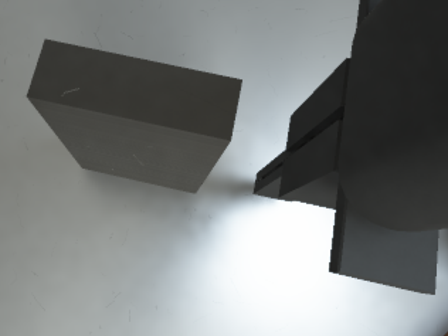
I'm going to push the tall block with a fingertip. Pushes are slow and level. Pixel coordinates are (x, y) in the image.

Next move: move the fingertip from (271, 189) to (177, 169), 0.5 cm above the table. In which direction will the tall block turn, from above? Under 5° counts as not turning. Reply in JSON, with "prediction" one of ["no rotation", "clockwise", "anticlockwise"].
{"prediction": "no rotation"}
